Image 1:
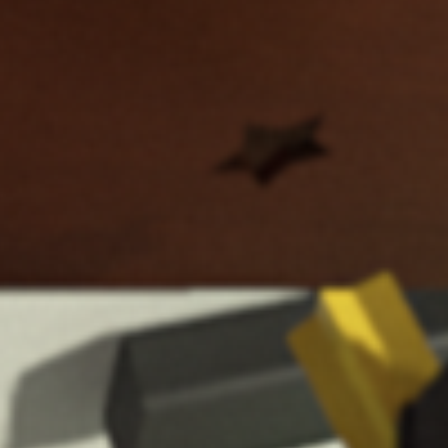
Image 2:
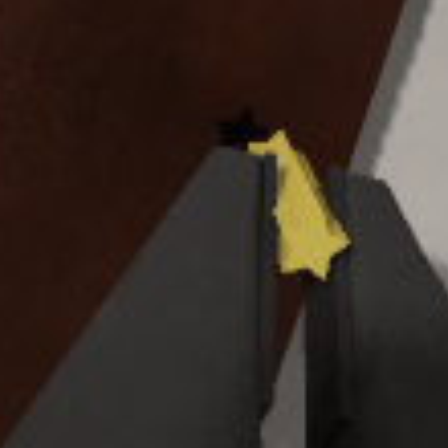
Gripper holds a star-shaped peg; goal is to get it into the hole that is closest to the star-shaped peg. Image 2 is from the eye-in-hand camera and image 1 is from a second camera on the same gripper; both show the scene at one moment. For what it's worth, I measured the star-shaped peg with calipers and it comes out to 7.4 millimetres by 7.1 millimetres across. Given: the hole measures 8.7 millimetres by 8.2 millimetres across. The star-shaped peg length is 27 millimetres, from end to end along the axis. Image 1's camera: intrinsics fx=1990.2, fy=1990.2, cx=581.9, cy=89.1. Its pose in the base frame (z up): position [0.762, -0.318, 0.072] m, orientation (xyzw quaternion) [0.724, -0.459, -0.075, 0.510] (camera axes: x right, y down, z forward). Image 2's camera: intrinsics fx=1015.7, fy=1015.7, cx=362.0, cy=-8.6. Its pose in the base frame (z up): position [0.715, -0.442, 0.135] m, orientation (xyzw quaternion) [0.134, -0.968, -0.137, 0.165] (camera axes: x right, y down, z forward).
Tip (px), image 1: (343, 309)
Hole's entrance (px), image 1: (275, 150)
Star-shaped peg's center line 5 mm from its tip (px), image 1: (378, 375)
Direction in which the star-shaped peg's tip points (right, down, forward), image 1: [-0.48, -0.76, 0.44]
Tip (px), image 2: (272, 157)
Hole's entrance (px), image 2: (240, 135)
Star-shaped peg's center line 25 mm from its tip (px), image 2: (309, 240)
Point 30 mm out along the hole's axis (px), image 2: (288, 253)
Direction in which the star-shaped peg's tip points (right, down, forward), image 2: [-0.24, -0.19, 0.95]
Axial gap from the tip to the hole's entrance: 10.7 mm
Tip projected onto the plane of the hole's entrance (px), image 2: (257, 122)
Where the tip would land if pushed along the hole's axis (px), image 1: (293, 166)
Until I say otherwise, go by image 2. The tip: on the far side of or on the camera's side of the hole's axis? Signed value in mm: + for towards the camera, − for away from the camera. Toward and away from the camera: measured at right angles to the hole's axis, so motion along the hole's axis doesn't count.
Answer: +0.9
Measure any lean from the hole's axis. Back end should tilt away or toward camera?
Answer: away
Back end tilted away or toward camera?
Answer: toward
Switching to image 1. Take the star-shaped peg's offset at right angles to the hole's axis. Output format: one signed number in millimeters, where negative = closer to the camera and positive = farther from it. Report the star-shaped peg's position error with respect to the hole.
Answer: 2.7
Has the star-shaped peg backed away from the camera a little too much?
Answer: Yes
